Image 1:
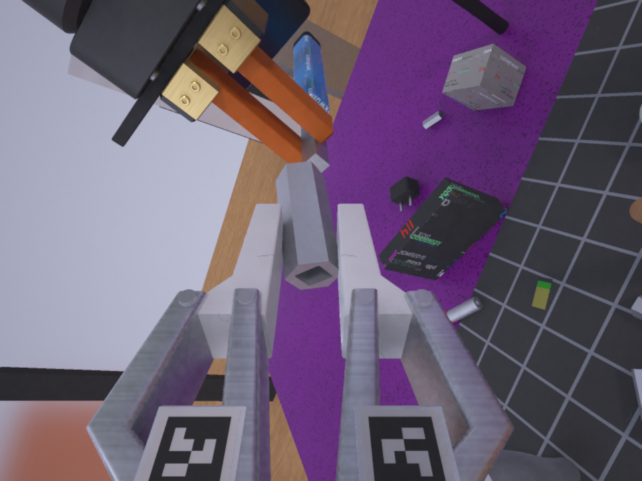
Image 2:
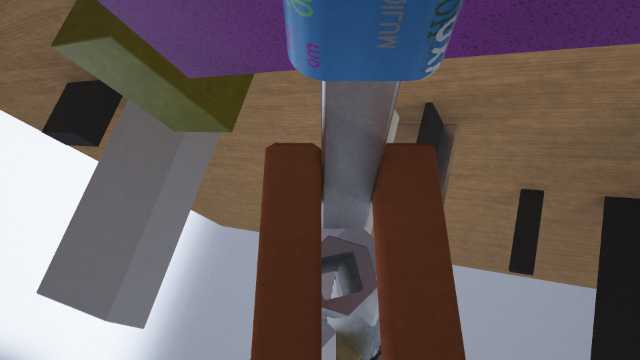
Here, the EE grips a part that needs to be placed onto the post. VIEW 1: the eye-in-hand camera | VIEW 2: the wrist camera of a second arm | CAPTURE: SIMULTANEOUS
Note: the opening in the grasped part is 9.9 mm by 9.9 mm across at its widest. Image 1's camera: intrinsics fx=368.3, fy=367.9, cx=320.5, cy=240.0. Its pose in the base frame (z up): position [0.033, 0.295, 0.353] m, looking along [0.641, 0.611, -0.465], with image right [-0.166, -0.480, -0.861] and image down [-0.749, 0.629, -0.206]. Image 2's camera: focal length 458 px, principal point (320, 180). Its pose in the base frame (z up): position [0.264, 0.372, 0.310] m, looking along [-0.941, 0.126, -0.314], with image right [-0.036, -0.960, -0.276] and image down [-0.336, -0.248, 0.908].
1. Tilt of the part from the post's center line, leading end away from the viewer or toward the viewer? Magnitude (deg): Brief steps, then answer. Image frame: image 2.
Leading end at (338, 275)
30 mm back along its center line: (329, 284)
If it were straight, that would be at (335, 301)
The difference has a component of 16.1 px away from the viewer
At about 3.32 px/mm, that's 16.1 / 3.32 = 4.8 mm
Its back end leans asin(4.8 / 30) = 9° that way, so its leading end points toward the viewer
So: toward, 9 degrees
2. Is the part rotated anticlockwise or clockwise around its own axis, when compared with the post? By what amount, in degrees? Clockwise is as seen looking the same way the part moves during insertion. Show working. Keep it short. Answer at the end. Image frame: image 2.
Across its leading end, its midline runs from (329, 237) to (348, 314)
Matched to the post, that would run from (338, 236) to (339, 315)
So it's rolled about 14° clockwise
So: clockwise, 14 degrees
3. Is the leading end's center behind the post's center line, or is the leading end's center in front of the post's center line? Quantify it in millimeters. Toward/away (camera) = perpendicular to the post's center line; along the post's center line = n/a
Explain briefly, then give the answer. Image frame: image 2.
Image 2: leading end at (338, 275), post at (342, 207)
Image 1: leading end at (299, 177), post at (315, 165)
Let g be the gap along the axis, d the offset away from image 2's camera, and s the offset to the right in image 2
s ≈ 0.9 mm
In image 2 it looks 16.2 mm out along the axis: 0.4 g - 0.92 d + 0.01 s = 16.2
In image 1 it looks 4.3 mm out along the axis: 0.56 g + 0.53 d - 0.63 s = 4.3
Solving: g = 18.0 mm, d = -9.8 mm
So: in front, 9.8 mm
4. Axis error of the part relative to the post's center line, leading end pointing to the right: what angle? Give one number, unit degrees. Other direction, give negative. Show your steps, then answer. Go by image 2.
Leading end at (338, 275)
30 mm back along its center line: (329, 284)
If it were straight, that would be at (335, 301)
The difference has a component of 7.4 px to the left
At about 3.32 px/mm, that's 7.4 / 3.32 = 2.2 mm
Its back end leans asin(2.2 / 30) = 4° that way, so its leading end points to the right
So: 4
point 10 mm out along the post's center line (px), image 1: (316, 178)
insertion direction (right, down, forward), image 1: [-0.05, -0.72, 0.70]
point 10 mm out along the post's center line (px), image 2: (341, 224)
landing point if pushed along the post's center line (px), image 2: (341, 251)
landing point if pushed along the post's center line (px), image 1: (299, 153)
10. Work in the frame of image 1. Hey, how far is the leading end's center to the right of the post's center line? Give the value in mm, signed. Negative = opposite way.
-7.2
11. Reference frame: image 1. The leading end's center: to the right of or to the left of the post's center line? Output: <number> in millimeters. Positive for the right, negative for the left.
-7.2
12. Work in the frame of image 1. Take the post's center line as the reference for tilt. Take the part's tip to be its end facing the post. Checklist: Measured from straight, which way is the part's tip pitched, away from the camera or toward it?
The tip is pitched 9° toward the camera.
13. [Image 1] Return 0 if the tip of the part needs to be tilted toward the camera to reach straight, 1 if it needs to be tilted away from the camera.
1
